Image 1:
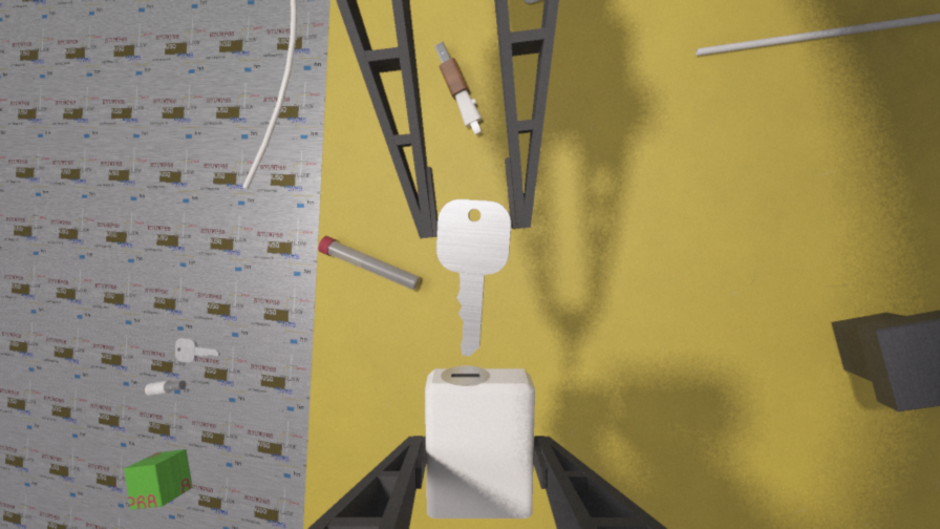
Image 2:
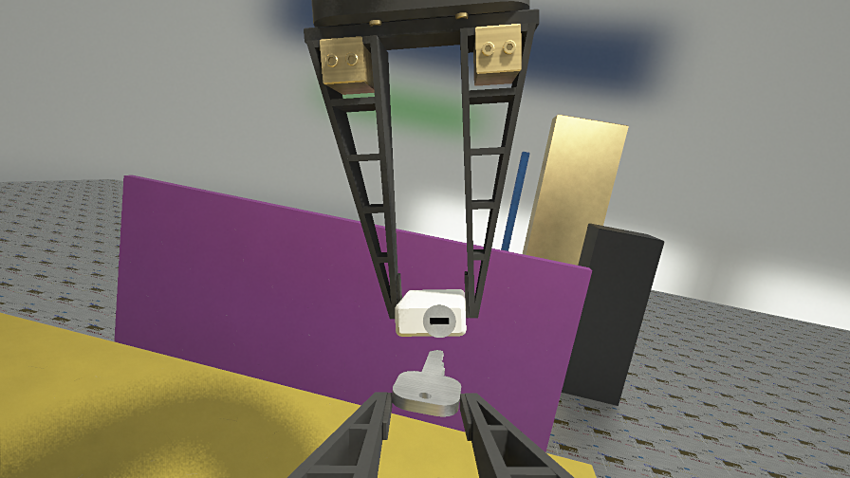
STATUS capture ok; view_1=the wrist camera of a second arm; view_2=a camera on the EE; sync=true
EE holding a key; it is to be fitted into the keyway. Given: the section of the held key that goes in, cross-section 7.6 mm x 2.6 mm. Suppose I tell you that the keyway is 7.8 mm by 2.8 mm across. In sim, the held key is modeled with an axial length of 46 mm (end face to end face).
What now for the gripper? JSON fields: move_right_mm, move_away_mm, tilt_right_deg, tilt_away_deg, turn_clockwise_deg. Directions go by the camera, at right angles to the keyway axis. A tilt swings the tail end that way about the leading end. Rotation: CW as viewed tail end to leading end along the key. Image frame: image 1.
{"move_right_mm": -0.3, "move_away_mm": -12.9, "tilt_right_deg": -3, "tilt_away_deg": -3, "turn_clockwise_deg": -9}
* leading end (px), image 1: [466, 354]
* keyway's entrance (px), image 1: [465, 375]
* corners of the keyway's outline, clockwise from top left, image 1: [451, 373], [479, 373], [479, 377], [451, 377]
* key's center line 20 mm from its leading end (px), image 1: [470, 289]
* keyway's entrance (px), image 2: [439, 321]
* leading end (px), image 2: [439, 353]
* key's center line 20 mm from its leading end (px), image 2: [433, 372]
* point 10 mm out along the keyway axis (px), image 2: [438, 326]
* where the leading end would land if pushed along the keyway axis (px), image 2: [439, 352]
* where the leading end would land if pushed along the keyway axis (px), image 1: [466, 358]

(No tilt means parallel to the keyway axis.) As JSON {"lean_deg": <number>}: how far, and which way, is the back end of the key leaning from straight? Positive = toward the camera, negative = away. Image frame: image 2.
{"lean_deg": -3.4}

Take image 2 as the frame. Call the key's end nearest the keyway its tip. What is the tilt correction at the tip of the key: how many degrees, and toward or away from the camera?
3.4° away from the camera
